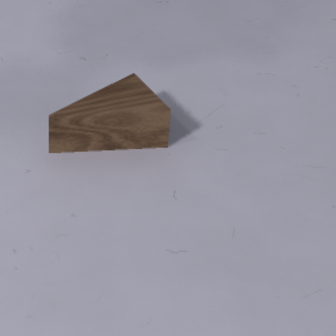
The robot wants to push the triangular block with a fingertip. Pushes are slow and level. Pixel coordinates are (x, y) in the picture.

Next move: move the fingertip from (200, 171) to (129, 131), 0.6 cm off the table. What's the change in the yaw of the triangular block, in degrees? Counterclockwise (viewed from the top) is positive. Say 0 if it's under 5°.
39
